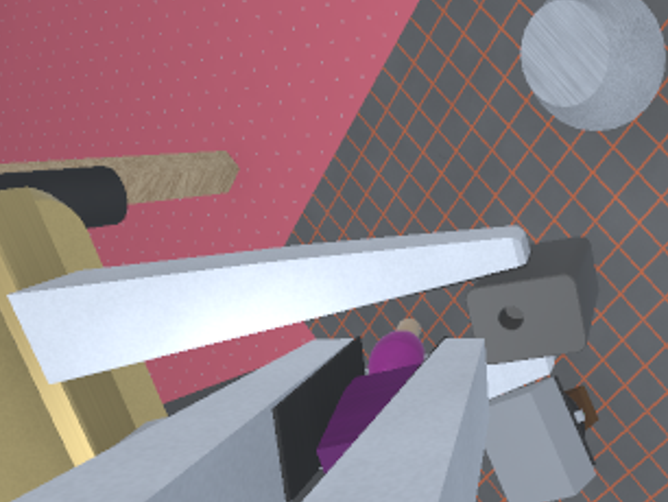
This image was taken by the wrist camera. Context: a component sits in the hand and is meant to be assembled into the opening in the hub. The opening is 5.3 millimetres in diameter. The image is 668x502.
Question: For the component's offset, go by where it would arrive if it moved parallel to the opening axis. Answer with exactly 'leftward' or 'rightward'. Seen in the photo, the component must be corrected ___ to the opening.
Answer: rightward
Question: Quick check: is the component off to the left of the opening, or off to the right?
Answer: It's off to the left.
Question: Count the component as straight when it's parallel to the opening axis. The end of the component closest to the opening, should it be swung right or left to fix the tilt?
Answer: It should be swung right.
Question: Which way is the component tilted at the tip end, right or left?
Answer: Left
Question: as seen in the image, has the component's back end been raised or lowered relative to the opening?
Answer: it's been lowered.
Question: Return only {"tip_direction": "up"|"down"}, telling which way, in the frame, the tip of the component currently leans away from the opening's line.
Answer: {"tip_direction": "up"}
